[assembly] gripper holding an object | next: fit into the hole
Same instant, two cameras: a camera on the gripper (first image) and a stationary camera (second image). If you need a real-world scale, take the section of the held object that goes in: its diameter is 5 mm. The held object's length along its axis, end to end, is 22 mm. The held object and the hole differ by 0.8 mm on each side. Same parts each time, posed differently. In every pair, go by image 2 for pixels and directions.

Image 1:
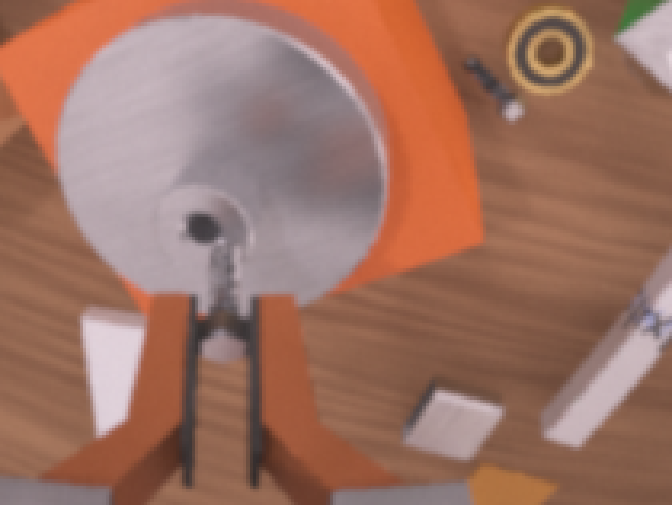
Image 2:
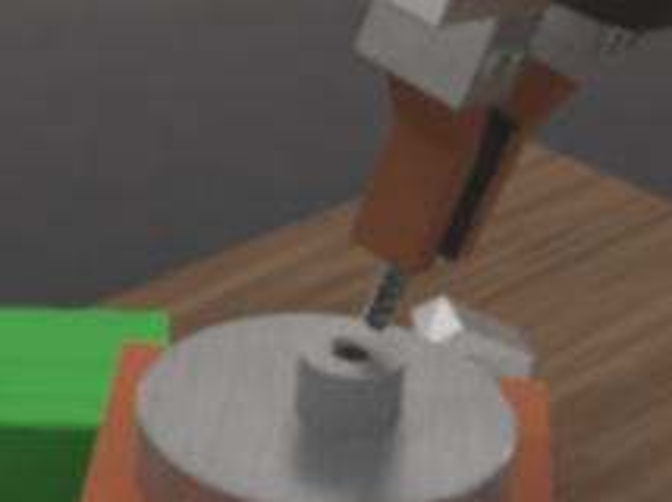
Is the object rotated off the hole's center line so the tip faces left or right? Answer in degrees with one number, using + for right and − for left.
-18
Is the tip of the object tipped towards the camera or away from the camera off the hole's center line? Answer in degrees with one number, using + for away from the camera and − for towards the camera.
-5
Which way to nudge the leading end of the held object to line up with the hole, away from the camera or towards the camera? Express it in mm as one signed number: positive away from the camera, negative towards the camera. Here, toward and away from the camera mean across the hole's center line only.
-4
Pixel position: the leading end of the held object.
[374, 324]

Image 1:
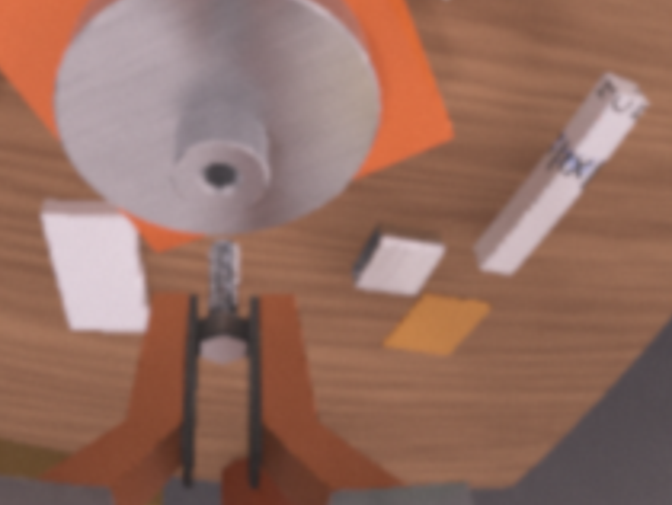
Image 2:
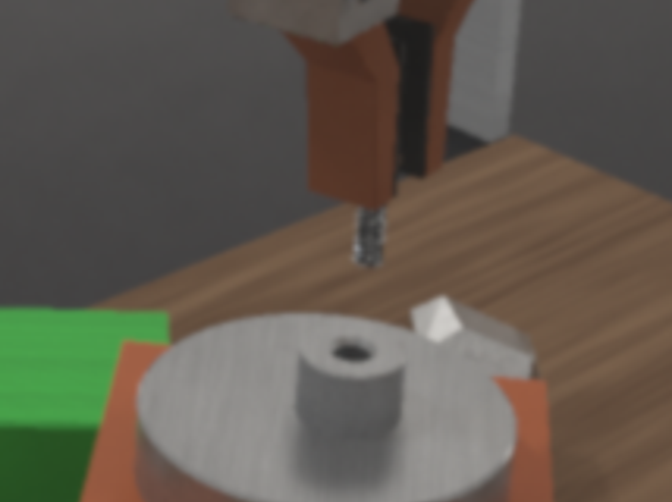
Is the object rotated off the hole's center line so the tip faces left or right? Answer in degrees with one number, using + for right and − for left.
0
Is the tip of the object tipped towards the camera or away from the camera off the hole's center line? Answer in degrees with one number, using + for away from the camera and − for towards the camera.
0
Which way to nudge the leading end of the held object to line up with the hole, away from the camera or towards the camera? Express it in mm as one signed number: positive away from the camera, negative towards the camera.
0
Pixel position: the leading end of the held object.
[368, 261]

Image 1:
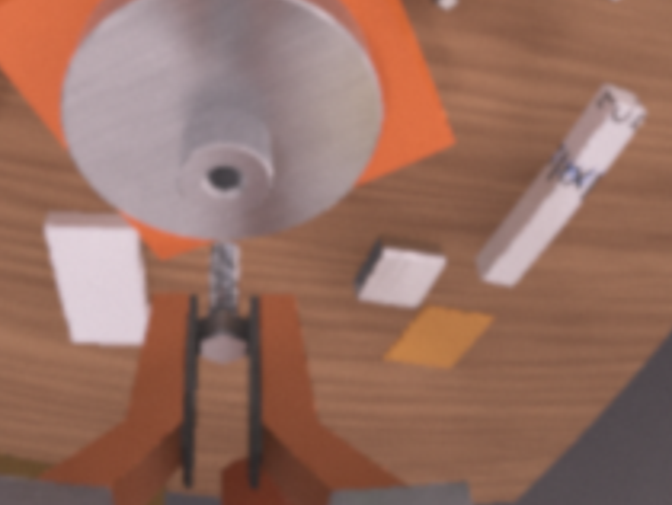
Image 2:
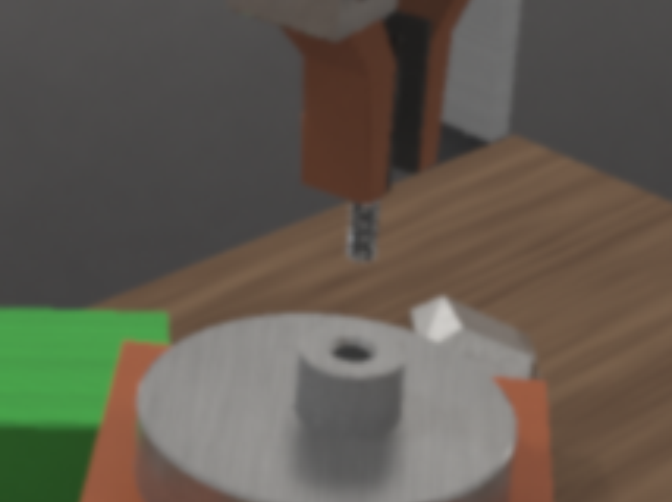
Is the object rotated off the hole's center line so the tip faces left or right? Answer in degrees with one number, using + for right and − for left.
0
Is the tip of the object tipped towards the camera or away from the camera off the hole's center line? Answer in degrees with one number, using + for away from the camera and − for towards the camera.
0
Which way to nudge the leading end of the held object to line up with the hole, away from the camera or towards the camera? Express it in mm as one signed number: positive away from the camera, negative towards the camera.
0
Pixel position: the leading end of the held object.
[361, 256]
